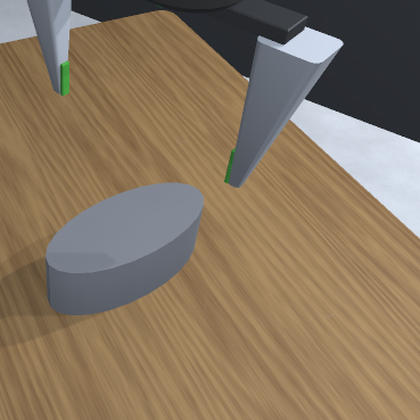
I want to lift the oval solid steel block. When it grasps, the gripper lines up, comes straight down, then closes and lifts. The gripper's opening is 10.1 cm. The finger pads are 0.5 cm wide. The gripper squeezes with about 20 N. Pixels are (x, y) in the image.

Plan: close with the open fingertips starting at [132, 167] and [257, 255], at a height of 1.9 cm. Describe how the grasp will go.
It slips out as the fingers close.
